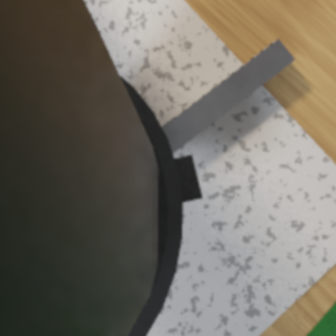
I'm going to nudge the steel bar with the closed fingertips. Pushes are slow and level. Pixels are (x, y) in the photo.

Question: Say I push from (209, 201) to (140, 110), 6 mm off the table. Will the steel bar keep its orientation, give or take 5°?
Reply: No.
